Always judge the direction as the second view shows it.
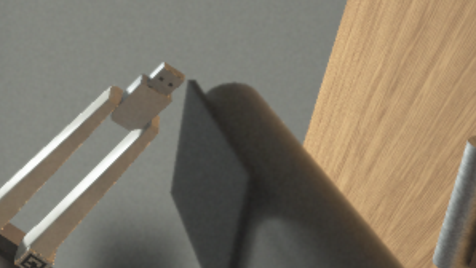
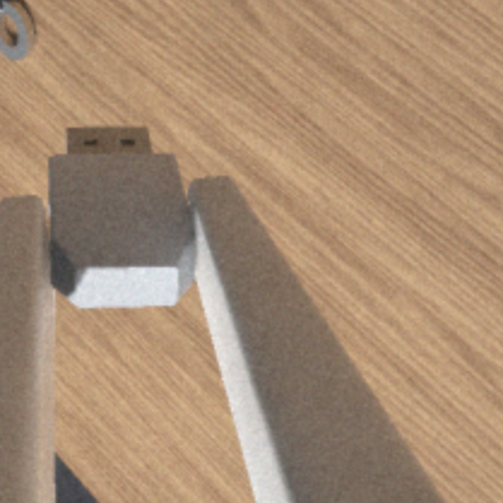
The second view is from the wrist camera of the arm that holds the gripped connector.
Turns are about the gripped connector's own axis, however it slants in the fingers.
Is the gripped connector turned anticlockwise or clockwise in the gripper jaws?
Clockwise
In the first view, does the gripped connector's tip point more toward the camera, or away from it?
Toward
